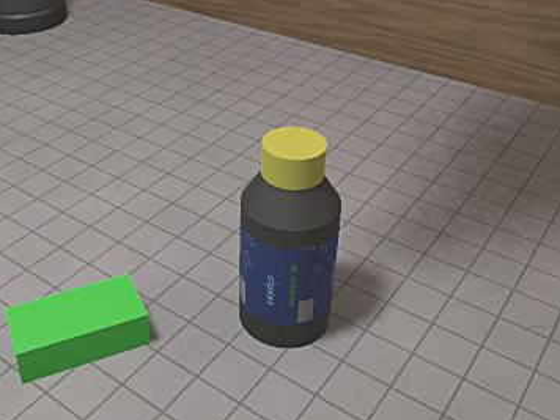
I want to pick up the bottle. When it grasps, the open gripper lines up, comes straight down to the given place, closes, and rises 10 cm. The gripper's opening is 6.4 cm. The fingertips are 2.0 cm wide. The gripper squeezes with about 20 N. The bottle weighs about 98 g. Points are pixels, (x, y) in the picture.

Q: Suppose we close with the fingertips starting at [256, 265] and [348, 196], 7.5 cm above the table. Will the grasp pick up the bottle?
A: No
